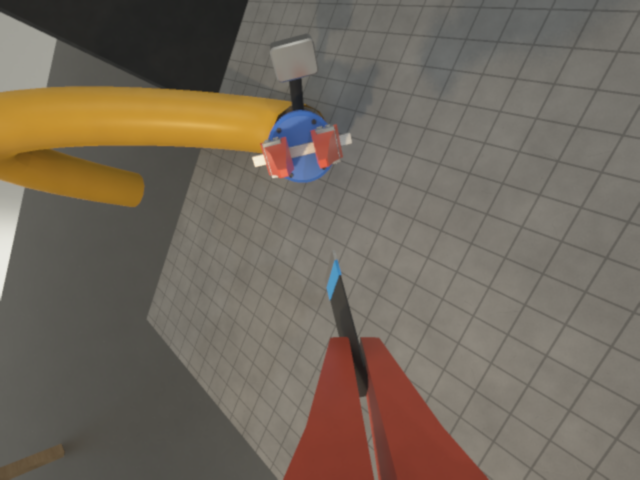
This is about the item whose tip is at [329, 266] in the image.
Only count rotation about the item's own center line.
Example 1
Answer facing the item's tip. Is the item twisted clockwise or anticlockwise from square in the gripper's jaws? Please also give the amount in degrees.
anticlockwise, 5°
